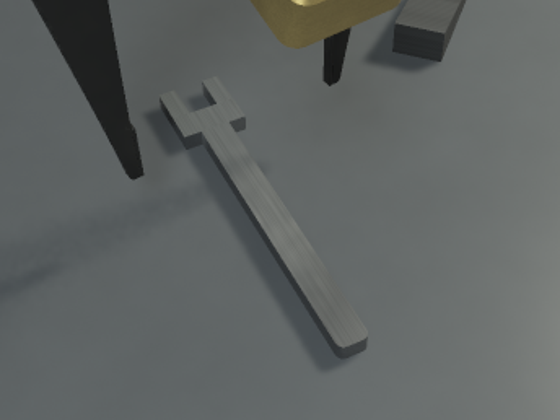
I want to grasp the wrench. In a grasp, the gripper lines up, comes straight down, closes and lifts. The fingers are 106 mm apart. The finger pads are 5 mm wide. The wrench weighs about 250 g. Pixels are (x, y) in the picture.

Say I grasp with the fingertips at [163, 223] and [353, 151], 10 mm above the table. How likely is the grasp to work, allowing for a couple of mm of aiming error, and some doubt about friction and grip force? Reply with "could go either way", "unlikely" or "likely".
could go either way
